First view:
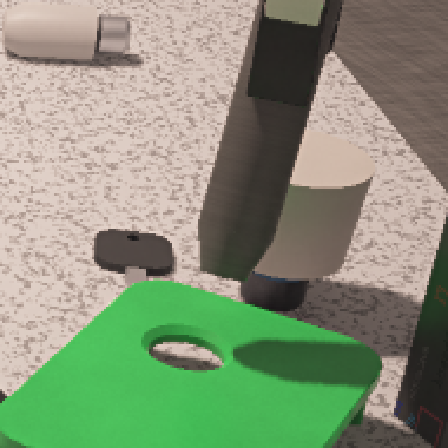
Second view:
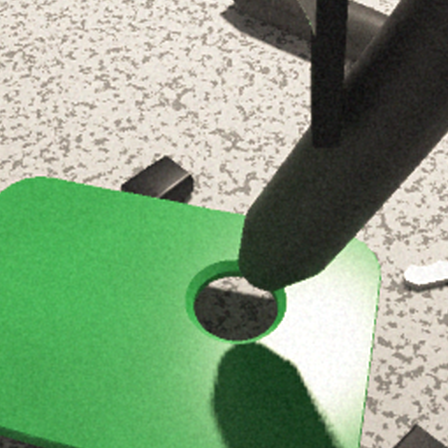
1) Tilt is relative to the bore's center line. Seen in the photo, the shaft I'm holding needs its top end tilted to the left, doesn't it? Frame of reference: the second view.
Yes
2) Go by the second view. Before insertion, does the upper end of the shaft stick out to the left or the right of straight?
right
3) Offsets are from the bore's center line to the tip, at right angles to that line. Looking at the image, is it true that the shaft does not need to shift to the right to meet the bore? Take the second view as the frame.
Yes
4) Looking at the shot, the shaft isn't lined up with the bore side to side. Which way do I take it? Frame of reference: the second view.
Left
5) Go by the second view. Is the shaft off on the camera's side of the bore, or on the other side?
the camera's side
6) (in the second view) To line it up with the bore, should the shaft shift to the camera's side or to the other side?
the other side
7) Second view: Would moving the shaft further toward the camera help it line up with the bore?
No
